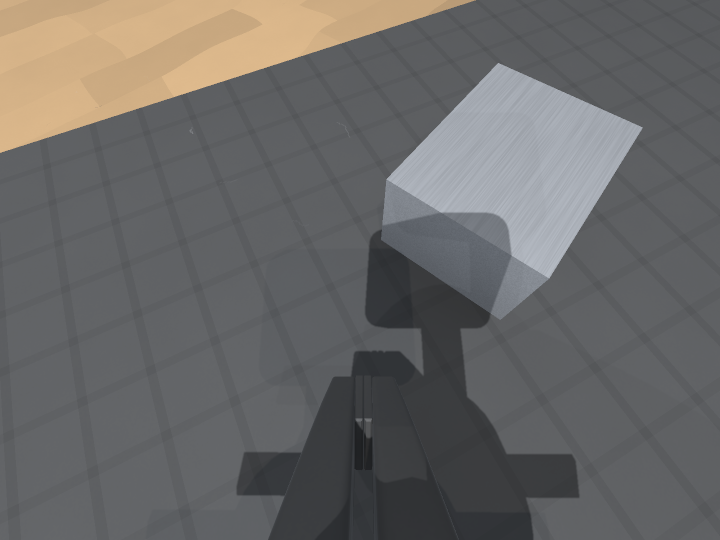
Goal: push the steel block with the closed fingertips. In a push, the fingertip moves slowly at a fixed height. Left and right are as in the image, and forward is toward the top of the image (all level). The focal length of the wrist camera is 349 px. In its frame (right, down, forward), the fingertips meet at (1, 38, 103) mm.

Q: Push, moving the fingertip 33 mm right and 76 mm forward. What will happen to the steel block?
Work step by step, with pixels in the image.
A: The push goes from (363, 397) to (447, 190).
In the image, it goes mostly up.
The center of mass is at (499, 189). Projected to the push's height, it's at (504, 179).
The push's line passes left of the center of mass.
Pushing up, left of the center of mass, turns it clockwise.
Answer: It slides, and turns clockwise by about 15° (seen from above).

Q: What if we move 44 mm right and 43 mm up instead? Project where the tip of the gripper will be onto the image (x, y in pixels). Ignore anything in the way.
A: (604, 374)
